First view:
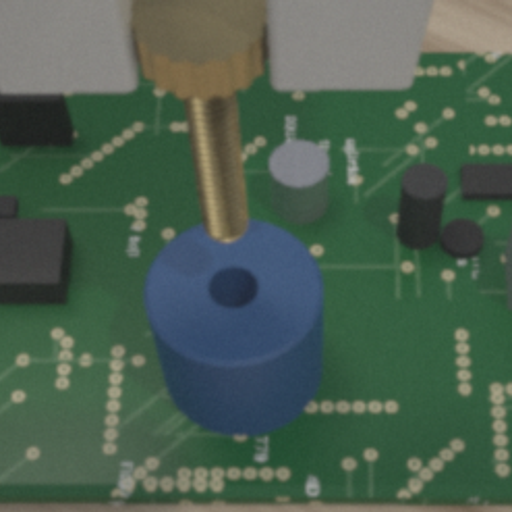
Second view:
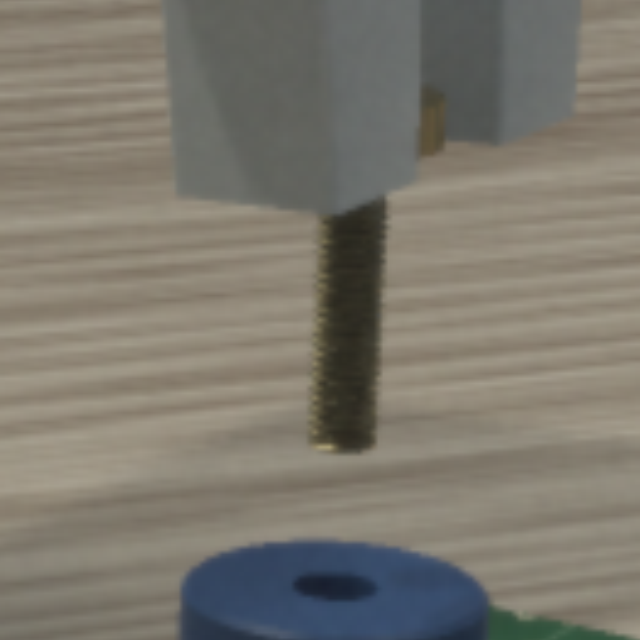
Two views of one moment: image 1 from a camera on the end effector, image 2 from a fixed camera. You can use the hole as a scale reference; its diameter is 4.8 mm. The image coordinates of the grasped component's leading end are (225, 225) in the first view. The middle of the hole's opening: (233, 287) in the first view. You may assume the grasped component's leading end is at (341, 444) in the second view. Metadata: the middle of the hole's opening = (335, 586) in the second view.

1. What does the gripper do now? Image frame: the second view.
It's lined up and straight, so guide it straight in.
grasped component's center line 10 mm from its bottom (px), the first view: (214, 132)
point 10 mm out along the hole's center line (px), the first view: (224, 210)
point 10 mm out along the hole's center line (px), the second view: (343, 414)
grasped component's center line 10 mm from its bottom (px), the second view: (349, 270)
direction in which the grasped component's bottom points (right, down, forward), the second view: [-0.04, 0.97, 0.22]
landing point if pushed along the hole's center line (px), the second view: (335, 586)
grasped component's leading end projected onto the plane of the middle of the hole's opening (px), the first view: (233, 287)
